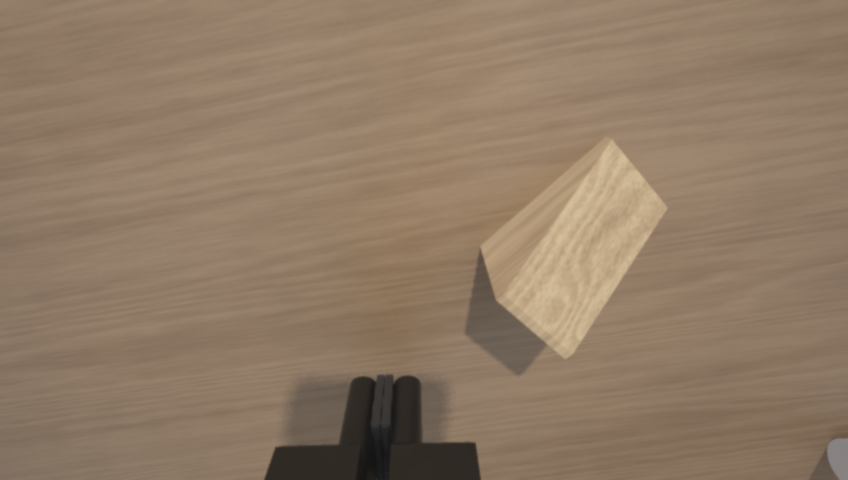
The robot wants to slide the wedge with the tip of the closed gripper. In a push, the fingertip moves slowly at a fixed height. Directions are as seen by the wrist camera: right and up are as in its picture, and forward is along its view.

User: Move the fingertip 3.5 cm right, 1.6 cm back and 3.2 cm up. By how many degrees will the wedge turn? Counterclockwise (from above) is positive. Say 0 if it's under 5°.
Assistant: 0
